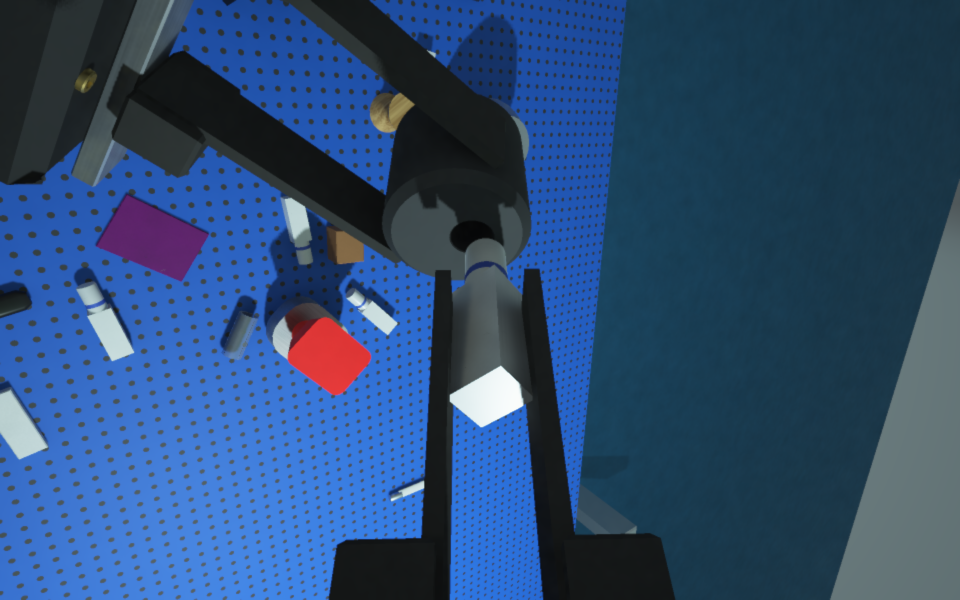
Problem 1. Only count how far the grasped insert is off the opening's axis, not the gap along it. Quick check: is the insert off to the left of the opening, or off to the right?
It's off to the right.
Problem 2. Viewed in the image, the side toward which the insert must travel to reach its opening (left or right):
Left
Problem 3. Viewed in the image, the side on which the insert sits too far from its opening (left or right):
Right
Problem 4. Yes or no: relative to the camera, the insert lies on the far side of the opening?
Yes
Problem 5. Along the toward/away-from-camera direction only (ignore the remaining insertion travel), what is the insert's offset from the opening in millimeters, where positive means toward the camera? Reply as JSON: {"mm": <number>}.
{"mm": -4.3}
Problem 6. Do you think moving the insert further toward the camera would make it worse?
No
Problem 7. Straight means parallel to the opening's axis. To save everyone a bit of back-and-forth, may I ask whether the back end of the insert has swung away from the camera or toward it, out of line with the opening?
Toward
